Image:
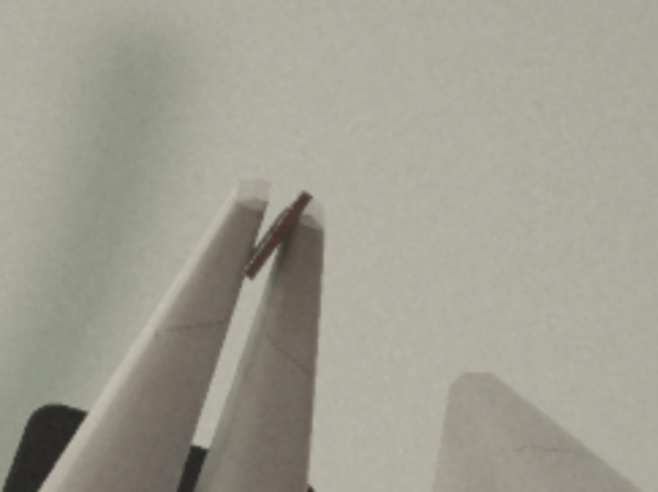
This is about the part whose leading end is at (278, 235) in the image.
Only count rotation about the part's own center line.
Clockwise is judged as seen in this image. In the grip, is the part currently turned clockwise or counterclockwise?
clockwise
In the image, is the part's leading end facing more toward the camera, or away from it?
toward
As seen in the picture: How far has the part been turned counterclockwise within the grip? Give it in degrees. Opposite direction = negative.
-19
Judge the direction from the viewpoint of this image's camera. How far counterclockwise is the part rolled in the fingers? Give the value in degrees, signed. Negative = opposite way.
-19
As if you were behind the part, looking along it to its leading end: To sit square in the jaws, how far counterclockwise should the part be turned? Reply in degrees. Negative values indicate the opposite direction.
-19
